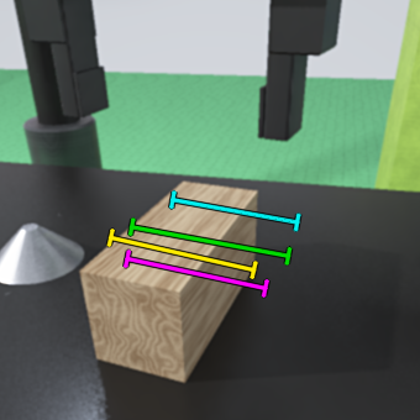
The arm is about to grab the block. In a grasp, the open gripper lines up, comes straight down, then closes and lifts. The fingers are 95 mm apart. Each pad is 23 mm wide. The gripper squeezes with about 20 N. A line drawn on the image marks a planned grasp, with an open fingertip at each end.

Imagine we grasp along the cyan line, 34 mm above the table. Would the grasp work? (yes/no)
no
